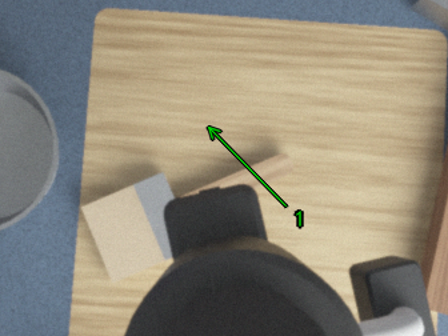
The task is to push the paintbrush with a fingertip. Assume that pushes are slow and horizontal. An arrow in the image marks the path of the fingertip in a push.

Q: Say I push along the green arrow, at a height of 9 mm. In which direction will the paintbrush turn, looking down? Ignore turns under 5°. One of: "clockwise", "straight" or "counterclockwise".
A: counterclockwise
